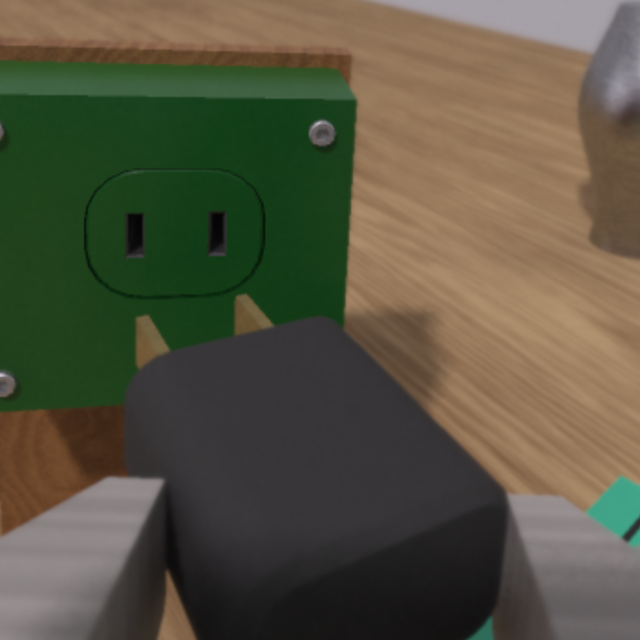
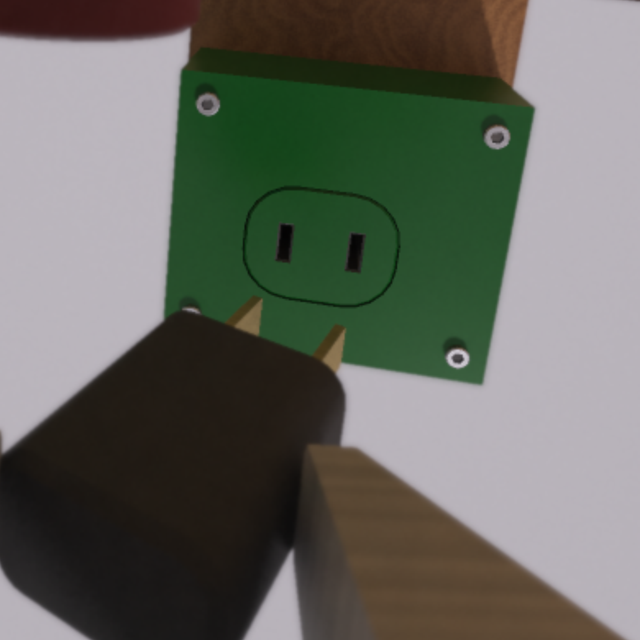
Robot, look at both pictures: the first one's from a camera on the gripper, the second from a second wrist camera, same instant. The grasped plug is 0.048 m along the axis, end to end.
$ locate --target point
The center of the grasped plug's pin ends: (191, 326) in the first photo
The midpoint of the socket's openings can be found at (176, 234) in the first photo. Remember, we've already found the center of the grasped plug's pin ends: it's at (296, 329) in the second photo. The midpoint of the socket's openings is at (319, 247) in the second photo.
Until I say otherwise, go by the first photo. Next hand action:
Tilt the grasped plug's rear end 20 degrees to the left, pivoting on its tip. Shift the grasped plug 3 mm to the left. Then guide it straight in.
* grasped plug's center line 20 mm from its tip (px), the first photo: (253, 415)
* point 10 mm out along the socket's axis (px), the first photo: (172, 262)
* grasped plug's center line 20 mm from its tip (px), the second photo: (234, 404)
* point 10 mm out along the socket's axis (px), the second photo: (319, 273)
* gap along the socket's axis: 28 mm
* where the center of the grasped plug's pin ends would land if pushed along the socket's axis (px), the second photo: (301, 244)
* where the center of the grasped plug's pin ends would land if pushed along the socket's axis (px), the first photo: (198, 235)
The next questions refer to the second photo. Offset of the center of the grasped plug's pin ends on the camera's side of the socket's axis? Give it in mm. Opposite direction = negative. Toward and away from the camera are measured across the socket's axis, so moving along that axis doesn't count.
0
